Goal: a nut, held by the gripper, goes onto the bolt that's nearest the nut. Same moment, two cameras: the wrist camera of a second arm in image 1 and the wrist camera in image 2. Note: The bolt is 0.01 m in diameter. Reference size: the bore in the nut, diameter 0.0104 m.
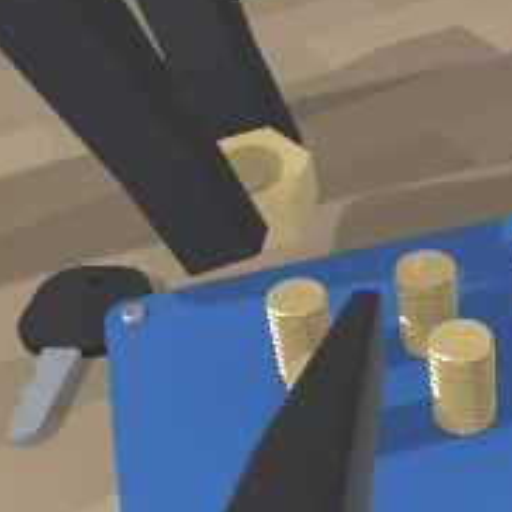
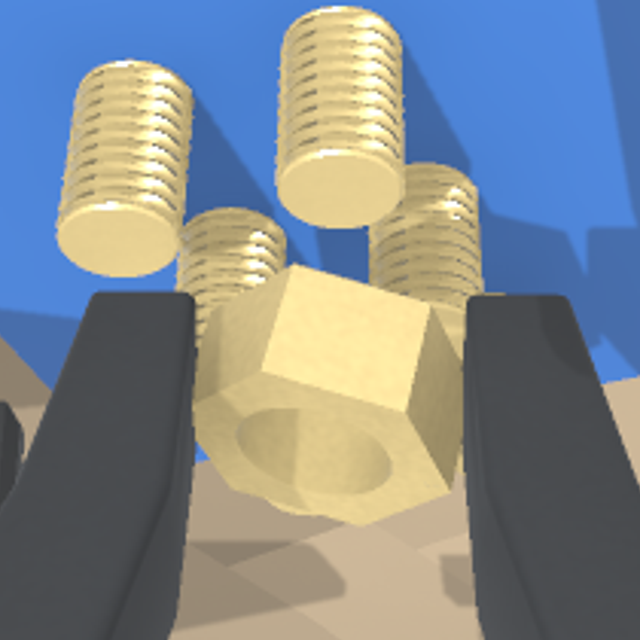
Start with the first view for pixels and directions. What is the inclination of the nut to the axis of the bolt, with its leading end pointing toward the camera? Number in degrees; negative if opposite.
-12
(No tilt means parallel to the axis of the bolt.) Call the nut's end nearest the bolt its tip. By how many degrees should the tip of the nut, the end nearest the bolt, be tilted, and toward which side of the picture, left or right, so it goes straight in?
3° to the left
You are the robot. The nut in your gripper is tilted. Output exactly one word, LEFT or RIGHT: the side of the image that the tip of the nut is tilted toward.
RIGHT
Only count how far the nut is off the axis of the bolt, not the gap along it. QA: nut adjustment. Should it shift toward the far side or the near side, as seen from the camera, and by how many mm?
Near side, 1 mm
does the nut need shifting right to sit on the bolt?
yes
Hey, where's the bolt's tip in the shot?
(295, 295)
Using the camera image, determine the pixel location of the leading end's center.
(258, 211)
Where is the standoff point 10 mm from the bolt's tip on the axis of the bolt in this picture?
(286, 243)
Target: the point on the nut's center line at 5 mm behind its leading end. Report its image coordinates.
(252, 187)
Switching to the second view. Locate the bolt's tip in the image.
(340, 192)
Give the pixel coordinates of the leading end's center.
(343, 344)
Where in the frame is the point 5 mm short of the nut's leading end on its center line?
(326, 406)
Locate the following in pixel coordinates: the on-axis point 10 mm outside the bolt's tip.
(339, 302)
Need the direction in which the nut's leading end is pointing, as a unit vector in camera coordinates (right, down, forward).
[0.21, -0.72, 0.66]
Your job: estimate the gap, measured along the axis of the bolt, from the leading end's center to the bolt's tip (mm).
16 mm
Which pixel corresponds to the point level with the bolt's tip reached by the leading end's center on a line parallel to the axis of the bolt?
(344, 163)
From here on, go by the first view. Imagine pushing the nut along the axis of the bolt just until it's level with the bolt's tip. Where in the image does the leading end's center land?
(274, 294)
